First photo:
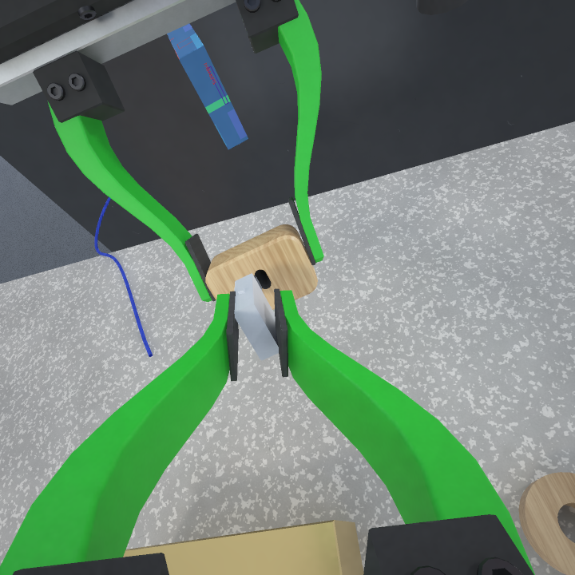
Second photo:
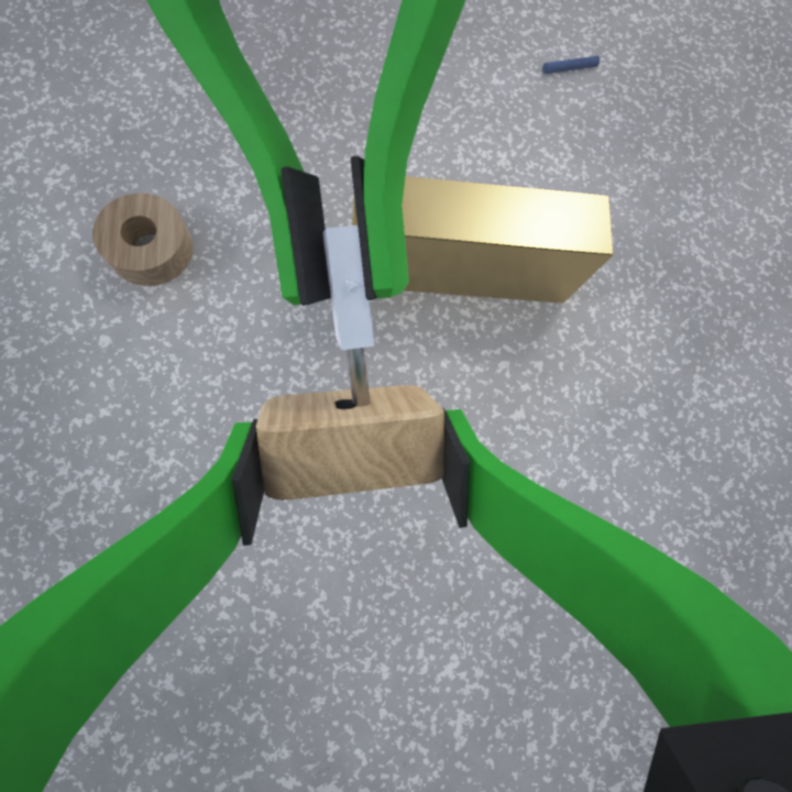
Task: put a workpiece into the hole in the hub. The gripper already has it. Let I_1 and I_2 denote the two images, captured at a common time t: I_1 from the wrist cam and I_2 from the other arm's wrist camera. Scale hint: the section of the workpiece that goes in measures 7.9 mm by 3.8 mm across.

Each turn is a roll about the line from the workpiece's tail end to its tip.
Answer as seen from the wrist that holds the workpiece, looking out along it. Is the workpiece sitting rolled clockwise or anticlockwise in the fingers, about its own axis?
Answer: Anticlockwise
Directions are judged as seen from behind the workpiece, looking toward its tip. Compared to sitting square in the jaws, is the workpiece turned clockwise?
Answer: No
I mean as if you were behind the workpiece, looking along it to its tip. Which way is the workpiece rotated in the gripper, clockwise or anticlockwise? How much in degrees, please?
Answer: Anticlockwise, 23.8°
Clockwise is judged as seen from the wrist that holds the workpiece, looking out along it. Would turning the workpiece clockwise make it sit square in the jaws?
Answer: Yes
